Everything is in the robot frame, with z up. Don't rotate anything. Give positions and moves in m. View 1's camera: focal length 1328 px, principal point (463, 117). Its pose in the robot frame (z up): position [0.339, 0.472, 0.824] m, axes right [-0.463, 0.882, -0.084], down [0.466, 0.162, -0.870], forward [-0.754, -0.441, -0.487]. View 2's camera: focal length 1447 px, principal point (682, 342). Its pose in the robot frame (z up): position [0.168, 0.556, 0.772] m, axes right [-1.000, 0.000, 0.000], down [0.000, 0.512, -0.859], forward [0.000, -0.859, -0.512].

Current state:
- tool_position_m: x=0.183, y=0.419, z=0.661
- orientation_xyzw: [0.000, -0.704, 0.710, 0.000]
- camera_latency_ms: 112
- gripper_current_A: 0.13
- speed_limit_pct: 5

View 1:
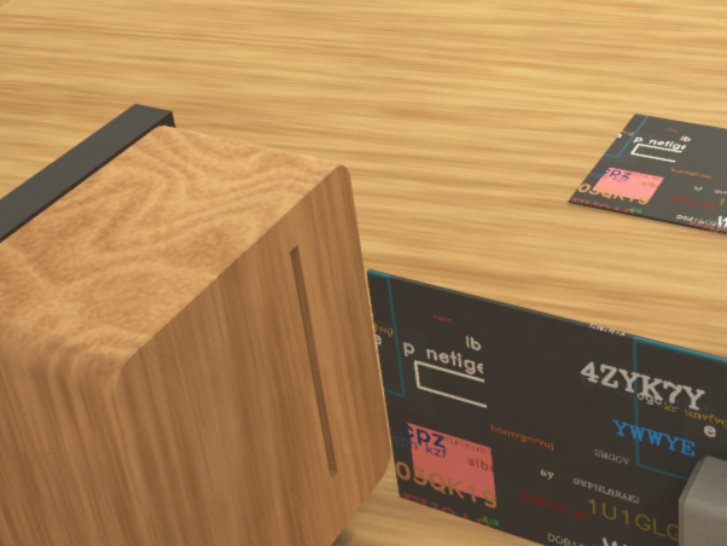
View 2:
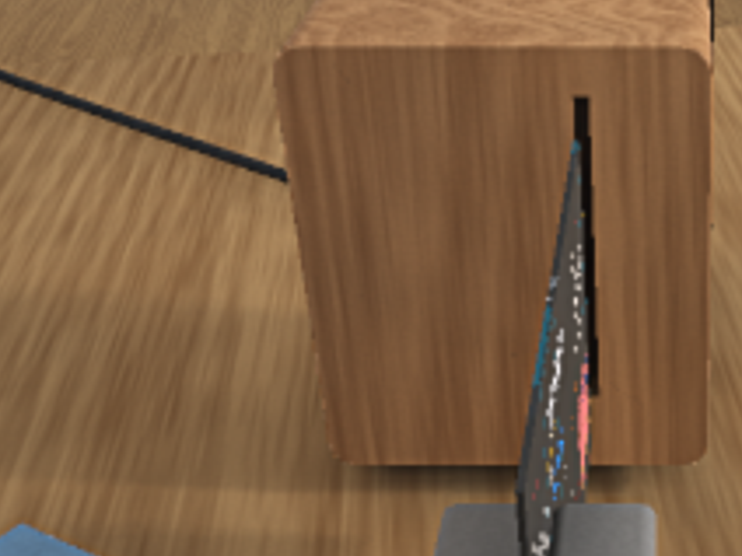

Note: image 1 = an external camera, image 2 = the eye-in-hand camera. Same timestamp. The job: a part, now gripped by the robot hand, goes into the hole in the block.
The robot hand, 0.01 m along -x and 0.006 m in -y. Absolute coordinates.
x=0.173, y=0.413, z=0.661

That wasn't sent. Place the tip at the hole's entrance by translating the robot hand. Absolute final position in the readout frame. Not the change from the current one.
x=0.183, y=0.404, z=0.661
